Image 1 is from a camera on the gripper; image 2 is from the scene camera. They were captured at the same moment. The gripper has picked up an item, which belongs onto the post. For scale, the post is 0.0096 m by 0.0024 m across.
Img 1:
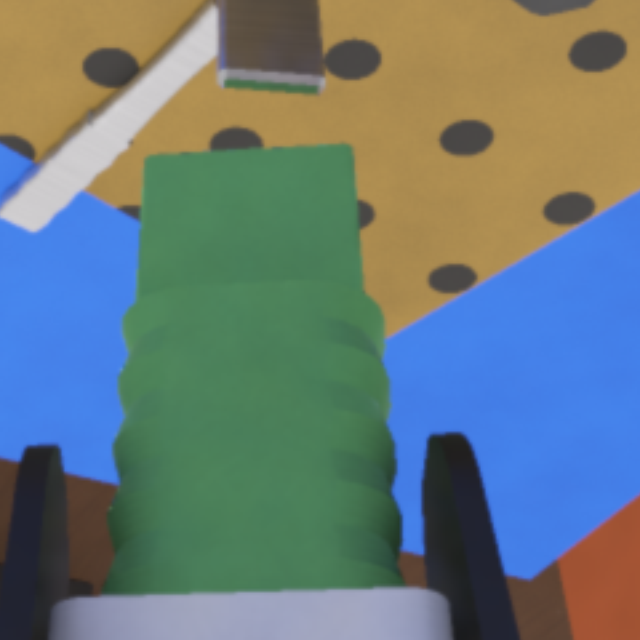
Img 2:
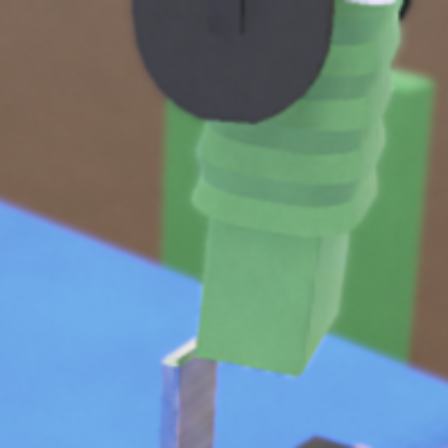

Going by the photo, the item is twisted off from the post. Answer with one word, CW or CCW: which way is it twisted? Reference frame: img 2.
CCW

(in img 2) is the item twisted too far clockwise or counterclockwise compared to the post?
counterclockwise

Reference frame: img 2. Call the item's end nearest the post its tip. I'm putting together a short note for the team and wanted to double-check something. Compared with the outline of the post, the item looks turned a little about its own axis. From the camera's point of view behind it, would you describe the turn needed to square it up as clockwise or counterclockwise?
Clockwise

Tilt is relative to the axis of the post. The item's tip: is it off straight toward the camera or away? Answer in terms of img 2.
Away, by 2°.

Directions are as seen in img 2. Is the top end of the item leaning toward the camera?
Yes

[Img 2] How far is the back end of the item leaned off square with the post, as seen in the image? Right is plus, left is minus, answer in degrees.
3°

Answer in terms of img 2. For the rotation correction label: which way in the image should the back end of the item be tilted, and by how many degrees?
Left, 3°

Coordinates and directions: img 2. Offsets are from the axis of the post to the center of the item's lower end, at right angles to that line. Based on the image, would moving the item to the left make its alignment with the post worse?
No

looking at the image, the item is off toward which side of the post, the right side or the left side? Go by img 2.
the right side

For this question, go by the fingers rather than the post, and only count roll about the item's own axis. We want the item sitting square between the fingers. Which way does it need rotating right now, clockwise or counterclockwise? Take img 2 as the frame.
It needs rotating clockwise, by 6°.

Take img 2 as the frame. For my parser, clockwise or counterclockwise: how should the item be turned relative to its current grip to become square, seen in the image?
clockwise

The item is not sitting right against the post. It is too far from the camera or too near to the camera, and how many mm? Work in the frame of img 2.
Too near to the camera, by 4.5 mm.

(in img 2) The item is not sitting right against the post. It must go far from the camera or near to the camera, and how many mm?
Far from the camera, by 4.5 mm.

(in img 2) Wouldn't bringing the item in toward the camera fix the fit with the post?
No
